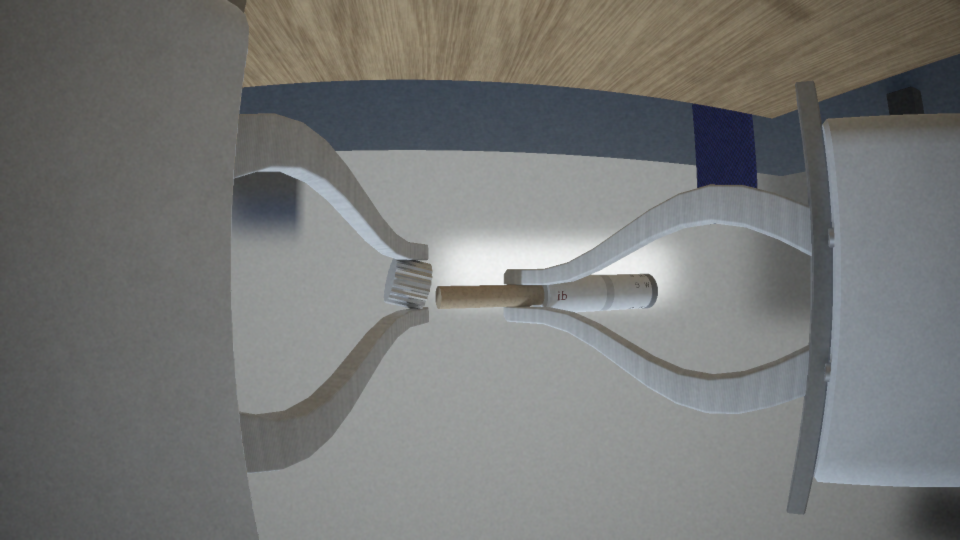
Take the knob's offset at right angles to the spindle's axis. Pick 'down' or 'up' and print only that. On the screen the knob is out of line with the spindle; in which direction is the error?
up
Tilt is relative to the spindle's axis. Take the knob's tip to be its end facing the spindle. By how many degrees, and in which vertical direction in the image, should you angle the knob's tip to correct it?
13° up
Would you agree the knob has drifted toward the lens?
No
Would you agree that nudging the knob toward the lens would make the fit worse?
No
